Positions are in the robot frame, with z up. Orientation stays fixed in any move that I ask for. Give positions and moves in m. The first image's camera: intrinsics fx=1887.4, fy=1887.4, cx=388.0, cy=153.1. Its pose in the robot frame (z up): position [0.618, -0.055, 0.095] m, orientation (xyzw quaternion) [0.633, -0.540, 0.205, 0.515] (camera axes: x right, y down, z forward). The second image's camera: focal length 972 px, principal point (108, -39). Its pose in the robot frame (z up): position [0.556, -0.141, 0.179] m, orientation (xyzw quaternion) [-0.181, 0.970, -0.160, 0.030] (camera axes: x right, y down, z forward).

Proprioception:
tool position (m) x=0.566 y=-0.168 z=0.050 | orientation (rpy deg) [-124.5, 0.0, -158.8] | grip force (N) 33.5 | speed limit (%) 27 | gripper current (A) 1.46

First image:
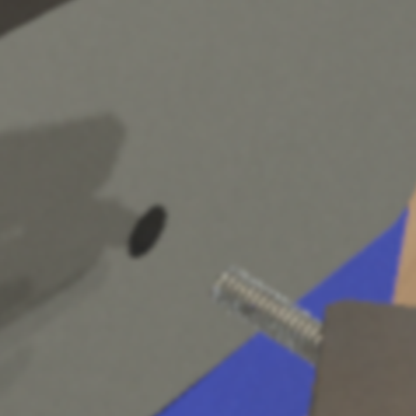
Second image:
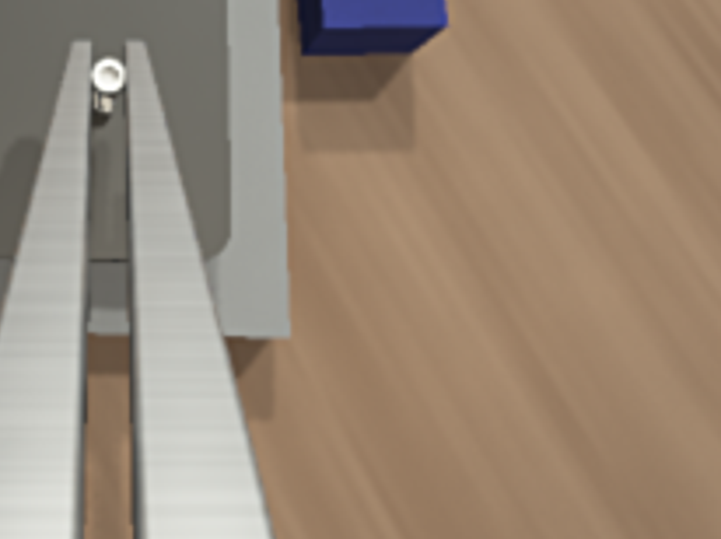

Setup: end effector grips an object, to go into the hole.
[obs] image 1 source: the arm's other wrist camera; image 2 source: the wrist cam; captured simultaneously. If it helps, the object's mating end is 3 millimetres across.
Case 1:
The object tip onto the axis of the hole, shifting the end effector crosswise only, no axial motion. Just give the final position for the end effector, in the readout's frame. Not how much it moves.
x=0.567 y=-0.167 z=0.050

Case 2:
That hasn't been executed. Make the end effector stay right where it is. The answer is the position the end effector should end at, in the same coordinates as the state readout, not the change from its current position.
x=0.566 y=-0.168 z=0.050
